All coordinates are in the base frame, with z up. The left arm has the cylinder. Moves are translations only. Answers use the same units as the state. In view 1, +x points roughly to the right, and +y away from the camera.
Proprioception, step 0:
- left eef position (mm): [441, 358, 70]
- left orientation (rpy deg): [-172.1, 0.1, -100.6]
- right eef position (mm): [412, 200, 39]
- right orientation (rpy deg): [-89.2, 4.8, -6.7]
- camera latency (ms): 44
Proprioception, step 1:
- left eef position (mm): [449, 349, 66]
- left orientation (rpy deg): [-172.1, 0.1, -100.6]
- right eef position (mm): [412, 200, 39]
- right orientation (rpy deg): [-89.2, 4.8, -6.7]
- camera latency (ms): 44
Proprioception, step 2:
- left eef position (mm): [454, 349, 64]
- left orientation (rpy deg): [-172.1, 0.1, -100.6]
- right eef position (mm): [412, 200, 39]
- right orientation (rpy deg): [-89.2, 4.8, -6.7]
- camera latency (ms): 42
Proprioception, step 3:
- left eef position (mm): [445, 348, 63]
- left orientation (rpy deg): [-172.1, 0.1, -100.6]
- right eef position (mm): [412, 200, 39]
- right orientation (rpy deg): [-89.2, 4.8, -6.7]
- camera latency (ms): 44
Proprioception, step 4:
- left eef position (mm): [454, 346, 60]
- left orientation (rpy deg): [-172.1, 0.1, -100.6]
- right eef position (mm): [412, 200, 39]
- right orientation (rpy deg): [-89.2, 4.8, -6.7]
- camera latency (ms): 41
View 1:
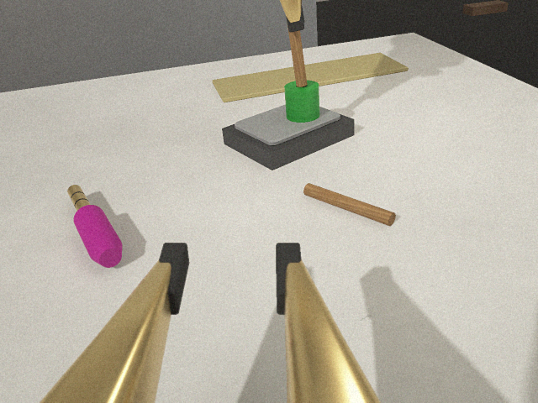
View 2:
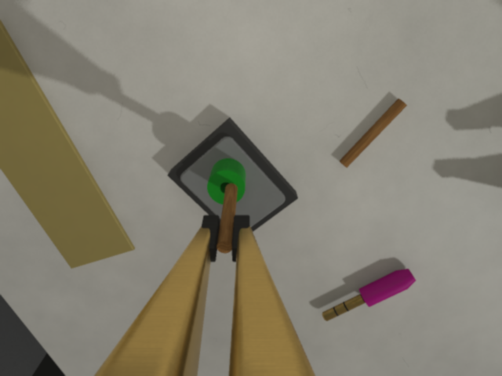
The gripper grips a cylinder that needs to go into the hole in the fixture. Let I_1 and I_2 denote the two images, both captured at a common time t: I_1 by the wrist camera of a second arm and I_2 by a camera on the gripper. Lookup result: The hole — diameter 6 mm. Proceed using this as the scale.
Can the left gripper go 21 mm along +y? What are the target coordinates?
[454, 367, 60]
